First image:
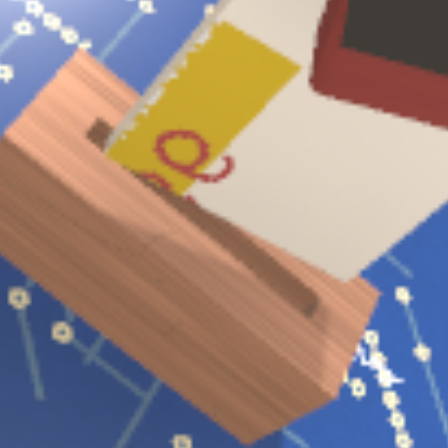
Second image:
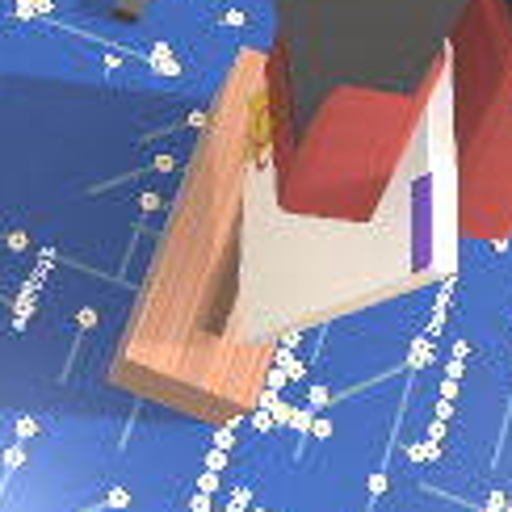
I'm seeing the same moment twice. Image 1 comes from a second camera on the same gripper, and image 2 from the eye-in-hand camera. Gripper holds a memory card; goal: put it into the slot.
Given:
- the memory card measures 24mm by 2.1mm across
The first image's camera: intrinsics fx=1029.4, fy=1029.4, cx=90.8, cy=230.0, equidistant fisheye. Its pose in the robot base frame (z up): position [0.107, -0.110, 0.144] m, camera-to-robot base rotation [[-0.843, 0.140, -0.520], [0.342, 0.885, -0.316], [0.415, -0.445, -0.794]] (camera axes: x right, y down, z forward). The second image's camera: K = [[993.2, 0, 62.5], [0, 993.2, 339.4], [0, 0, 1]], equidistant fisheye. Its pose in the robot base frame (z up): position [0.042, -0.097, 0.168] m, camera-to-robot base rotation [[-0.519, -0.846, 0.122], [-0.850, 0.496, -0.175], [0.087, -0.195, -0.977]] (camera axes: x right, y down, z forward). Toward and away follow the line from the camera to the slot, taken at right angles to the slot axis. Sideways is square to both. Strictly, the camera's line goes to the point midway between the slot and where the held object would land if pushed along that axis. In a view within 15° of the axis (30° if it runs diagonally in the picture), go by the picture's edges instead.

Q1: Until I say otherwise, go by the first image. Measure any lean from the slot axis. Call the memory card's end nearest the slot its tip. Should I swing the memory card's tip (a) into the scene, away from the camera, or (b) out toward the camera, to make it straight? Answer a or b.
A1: a

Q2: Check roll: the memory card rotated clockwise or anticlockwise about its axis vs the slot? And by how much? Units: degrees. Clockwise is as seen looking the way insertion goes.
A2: anticlockwise, 16 degrees

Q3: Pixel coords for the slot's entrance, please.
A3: (206, 218)

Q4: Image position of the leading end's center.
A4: (231, 214)

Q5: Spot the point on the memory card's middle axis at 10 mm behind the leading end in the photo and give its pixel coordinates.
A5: (304, 142)

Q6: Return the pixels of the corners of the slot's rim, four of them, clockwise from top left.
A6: (98, 117), (321, 297), (311, 319), (83, 135)

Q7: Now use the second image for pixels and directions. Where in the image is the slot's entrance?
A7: (249, 216)

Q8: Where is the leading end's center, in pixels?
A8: (252, 218)

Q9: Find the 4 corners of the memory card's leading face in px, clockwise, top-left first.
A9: (247, 99), (266, 103), (256, 347), (234, 344)

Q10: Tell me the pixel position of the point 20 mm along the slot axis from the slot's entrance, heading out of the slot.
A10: (317, 136)

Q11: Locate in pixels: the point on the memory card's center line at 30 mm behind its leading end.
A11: (425, 102)

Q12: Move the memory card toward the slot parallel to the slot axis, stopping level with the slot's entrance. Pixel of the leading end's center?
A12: (245, 226)

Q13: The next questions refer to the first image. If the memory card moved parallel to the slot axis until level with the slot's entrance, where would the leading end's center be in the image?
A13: (216, 227)
